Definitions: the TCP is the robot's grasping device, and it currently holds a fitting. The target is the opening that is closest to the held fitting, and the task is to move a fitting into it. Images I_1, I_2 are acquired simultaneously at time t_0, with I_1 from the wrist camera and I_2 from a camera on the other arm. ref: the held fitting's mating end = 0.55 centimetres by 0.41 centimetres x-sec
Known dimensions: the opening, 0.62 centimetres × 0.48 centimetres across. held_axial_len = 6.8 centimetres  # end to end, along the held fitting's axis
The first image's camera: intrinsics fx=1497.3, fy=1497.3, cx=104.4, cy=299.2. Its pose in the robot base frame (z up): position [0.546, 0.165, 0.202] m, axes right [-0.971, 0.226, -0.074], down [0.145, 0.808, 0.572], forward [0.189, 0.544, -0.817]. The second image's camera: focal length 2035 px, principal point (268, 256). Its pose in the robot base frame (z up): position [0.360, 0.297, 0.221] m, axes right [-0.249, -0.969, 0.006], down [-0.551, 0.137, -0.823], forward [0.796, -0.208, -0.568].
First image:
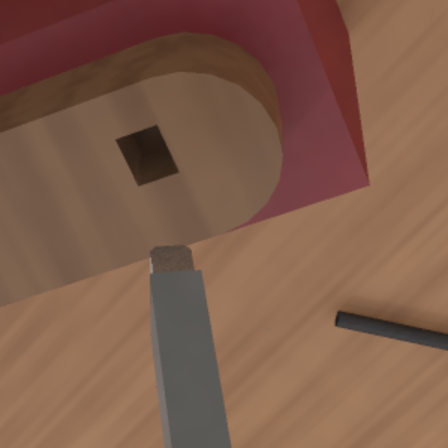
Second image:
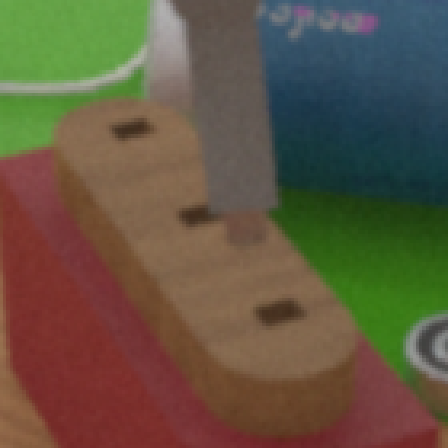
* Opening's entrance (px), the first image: (147, 156)
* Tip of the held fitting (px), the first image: (169, 259)
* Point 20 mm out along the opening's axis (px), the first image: (136, 259)
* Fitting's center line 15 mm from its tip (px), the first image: (183, 360)
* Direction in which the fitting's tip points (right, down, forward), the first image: [-0.06, -0.65, 0.76]
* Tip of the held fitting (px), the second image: (248, 240)
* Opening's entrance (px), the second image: (279, 312)
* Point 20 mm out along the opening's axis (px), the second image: (281, 184)
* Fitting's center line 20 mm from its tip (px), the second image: (232, 116)
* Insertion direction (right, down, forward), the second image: [-0.01, 0.82, 0.57]
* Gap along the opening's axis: 13.6 mm
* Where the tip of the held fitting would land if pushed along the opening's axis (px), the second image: (248, 325)
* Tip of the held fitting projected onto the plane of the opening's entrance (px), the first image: (174, 190)
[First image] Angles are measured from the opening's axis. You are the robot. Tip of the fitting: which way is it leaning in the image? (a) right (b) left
b
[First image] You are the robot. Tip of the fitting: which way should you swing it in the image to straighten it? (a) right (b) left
a
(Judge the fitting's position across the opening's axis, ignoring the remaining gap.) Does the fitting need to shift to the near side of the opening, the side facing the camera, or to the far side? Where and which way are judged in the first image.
near
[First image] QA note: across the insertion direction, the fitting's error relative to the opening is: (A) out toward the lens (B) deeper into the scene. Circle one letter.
B
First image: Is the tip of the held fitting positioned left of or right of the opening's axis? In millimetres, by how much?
3.2 mm right
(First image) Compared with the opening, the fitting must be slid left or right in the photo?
Left
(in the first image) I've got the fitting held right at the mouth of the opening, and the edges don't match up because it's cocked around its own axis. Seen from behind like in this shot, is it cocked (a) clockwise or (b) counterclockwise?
a
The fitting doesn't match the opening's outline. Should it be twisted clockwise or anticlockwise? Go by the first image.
anticlockwise
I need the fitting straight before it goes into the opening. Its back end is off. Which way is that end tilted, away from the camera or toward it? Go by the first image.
Away from the camera.
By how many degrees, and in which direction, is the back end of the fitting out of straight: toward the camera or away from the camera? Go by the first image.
5°, away from the camera
